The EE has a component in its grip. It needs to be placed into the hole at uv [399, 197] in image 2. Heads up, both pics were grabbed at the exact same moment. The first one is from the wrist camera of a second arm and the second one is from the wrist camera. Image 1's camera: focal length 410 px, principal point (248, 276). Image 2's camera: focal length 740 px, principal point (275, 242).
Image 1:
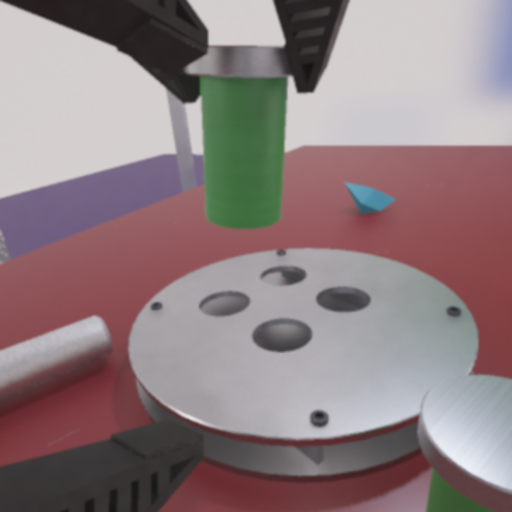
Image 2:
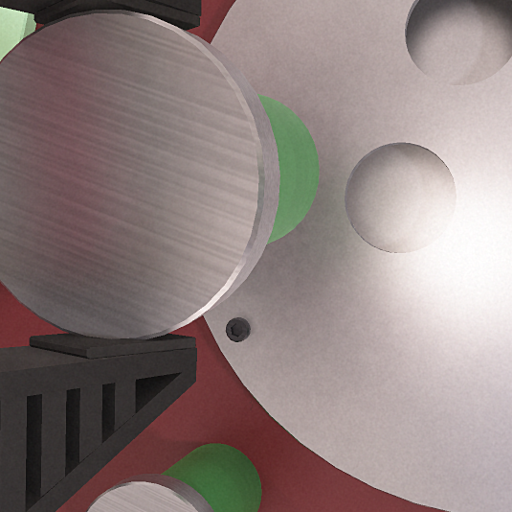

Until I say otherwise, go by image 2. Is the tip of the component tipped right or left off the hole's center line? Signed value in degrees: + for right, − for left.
0
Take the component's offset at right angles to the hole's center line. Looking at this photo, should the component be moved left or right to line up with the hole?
It should be moved right.
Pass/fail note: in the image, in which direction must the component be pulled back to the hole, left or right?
Right
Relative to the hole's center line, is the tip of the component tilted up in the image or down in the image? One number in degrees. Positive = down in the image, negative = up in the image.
-7
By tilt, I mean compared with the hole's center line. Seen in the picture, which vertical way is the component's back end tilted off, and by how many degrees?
Down, 7°
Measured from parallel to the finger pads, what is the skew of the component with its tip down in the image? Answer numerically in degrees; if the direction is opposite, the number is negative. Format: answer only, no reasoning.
-7
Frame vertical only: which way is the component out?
Toward the top
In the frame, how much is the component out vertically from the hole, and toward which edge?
1.2 mm, toward the top edge
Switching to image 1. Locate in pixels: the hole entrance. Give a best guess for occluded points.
(282, 334)
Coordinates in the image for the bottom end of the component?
(243, 215)
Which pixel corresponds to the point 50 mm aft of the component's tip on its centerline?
(244, 54)
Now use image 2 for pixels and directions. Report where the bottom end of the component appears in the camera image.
(244, 170)
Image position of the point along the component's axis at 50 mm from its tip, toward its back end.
(112, 179)
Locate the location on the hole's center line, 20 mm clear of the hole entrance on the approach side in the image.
(391, 192)
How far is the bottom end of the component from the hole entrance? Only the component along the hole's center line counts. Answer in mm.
63.3 mm
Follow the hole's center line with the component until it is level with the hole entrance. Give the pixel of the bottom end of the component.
(316, 194)
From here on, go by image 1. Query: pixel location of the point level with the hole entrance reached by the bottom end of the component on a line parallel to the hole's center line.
(257, 359)
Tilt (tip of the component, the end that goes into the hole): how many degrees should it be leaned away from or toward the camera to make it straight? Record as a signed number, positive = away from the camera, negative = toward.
-3°
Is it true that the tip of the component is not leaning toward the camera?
Yes
